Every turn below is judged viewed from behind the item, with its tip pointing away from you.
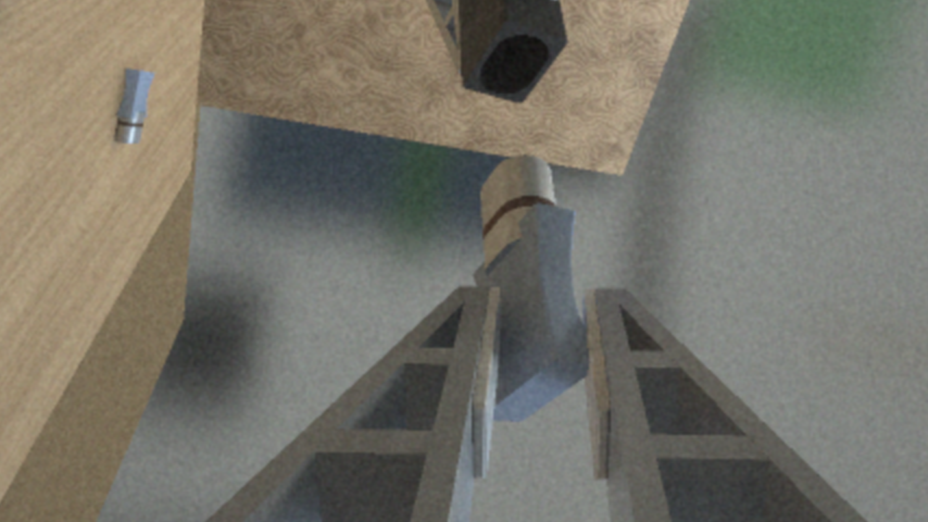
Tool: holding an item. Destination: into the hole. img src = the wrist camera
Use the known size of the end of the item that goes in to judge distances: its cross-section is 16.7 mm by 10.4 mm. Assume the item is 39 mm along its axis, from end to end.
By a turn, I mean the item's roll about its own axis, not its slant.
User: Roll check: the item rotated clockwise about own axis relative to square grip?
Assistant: yes
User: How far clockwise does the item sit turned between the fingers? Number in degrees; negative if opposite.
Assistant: 28
